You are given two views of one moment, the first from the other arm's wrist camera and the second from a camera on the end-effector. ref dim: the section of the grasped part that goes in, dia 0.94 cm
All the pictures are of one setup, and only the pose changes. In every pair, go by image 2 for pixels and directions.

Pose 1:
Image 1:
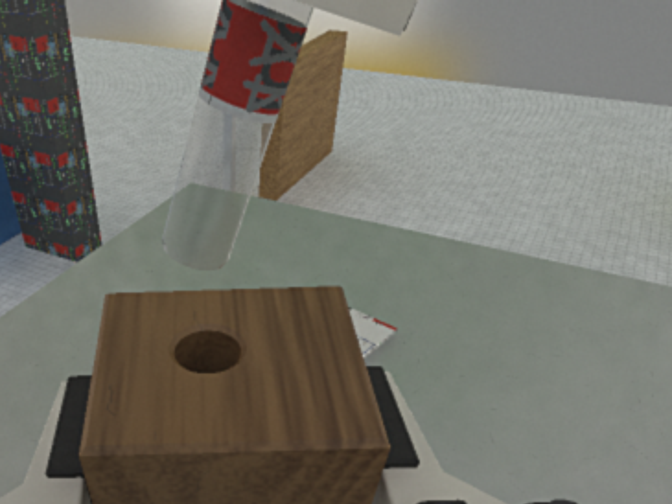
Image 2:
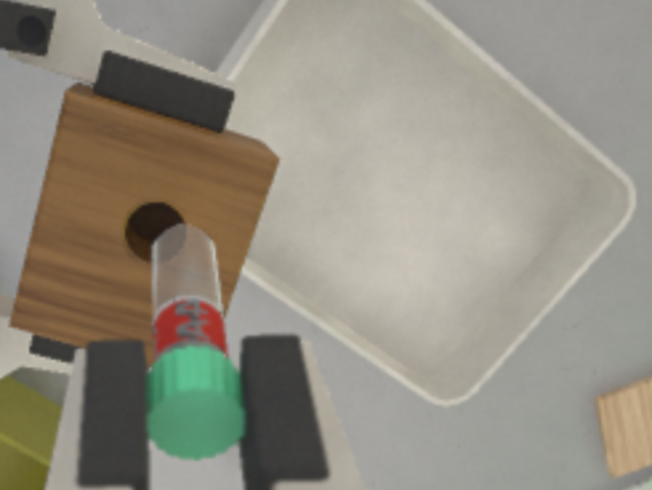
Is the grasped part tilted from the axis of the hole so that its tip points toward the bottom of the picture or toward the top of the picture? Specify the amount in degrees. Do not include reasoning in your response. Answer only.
18.7° up
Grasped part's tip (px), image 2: (183, 250)
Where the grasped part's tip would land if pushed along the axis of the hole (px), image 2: (180, 231)
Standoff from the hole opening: 13.3 mm

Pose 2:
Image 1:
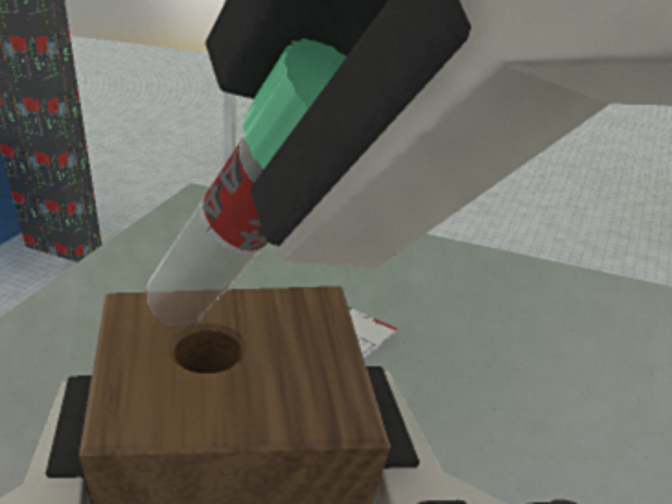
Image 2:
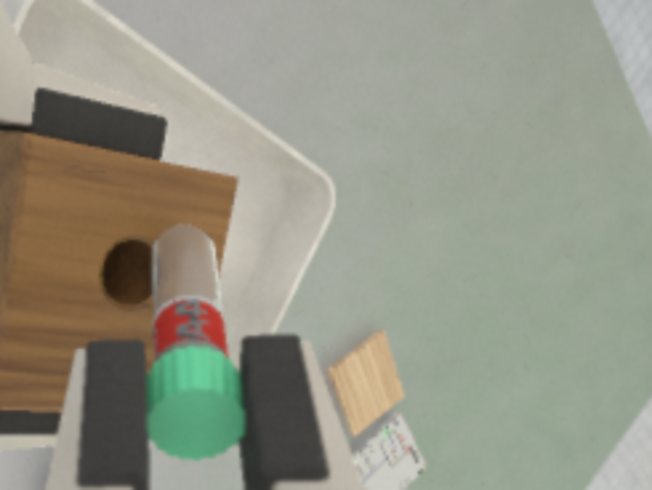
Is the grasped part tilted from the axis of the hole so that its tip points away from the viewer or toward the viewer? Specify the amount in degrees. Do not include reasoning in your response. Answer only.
15.5° away
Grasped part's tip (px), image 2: (183, 250)
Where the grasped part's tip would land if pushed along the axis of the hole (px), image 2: (169, 245)
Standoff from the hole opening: 4.5 mm

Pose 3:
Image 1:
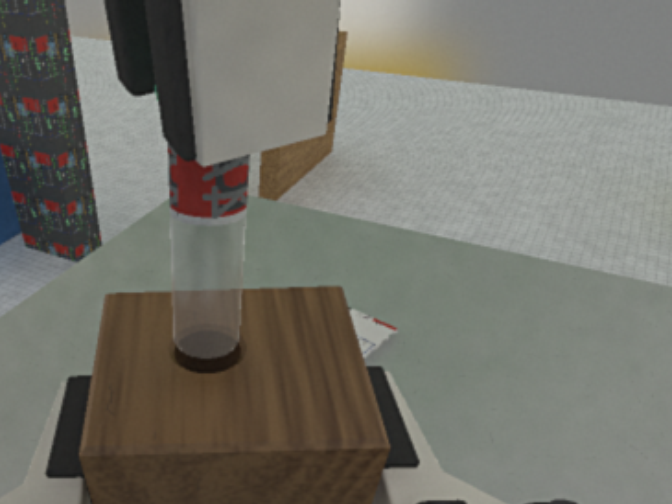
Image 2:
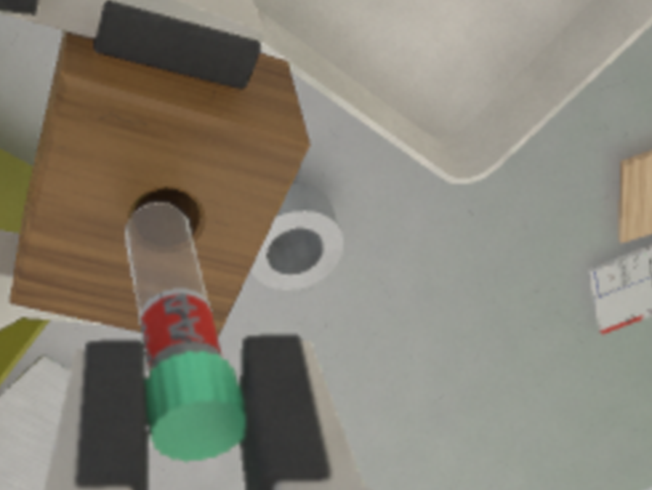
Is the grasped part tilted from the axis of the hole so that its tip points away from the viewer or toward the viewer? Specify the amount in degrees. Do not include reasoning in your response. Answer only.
4.4° toward
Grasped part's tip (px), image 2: (156, 226)
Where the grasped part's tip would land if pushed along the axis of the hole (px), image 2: (155, 217)
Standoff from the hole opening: 2.4 mm

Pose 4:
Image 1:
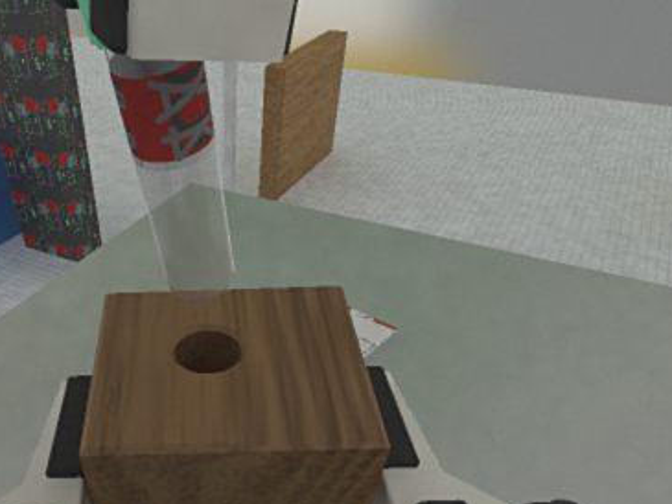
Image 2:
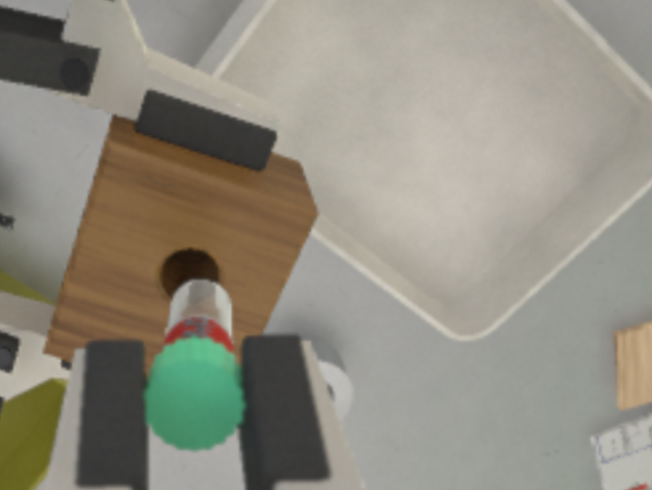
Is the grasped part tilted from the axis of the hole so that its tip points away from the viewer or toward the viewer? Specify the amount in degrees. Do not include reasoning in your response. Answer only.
9.7° away
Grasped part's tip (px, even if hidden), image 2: (201, 307)
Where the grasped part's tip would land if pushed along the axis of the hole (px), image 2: (200, 278)
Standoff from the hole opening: 10.7 mm
